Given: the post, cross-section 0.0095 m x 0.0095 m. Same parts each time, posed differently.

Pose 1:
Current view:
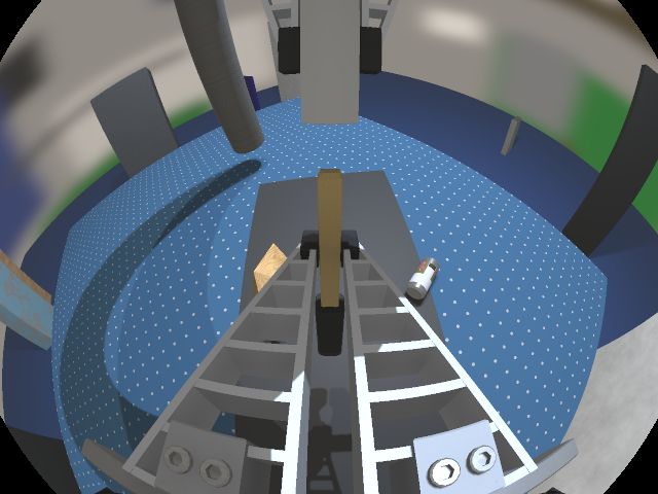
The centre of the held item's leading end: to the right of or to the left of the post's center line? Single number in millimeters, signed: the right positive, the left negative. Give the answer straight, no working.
0.0

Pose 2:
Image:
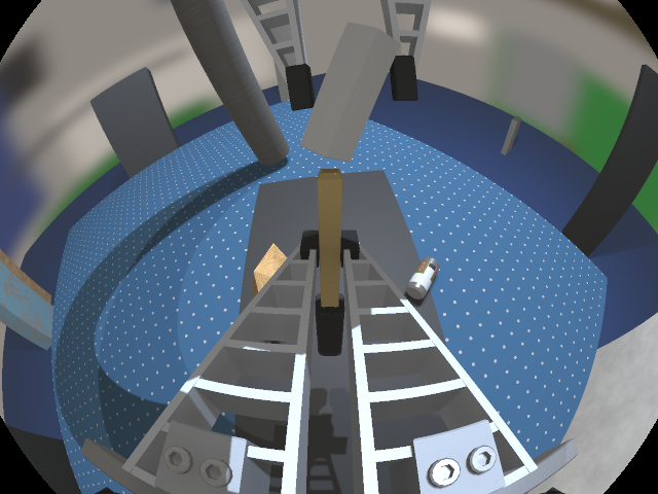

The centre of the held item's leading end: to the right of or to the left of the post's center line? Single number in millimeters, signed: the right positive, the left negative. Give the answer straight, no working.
-1.8

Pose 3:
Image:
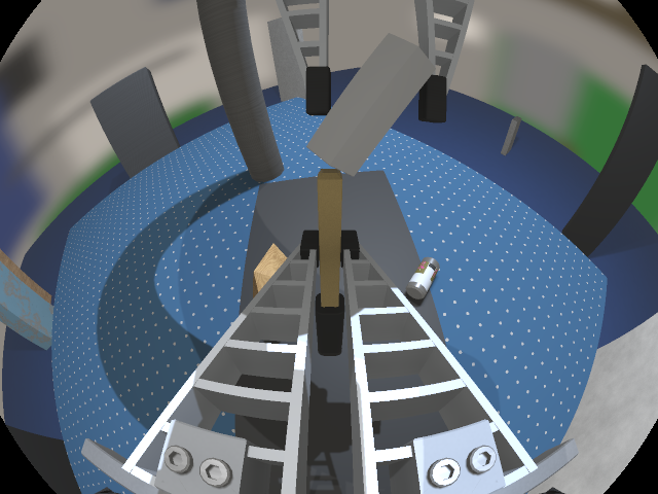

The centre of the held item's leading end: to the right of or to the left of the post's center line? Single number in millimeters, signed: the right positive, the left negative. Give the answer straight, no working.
+0.3

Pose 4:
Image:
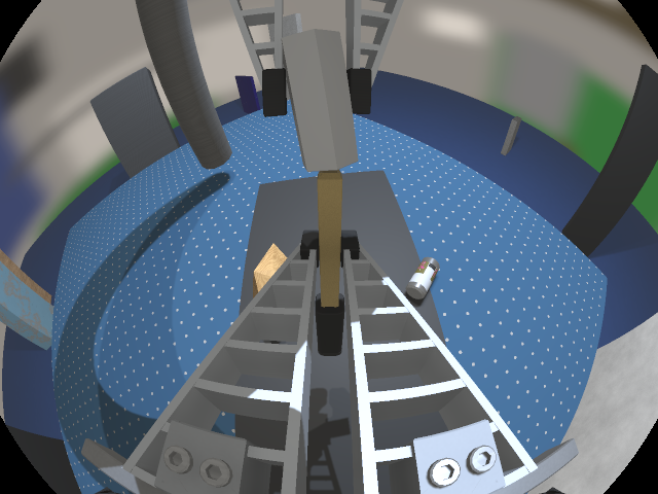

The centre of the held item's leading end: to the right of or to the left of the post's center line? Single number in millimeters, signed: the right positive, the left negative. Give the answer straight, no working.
0.0
